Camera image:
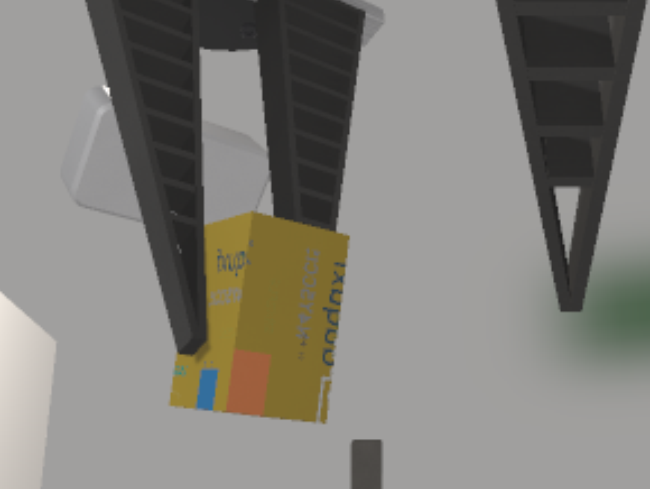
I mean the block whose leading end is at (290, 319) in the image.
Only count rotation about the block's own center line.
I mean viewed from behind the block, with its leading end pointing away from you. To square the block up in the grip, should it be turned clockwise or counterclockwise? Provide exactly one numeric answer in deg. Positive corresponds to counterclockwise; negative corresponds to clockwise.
2

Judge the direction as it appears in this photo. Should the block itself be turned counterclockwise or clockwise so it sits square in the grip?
clockwise
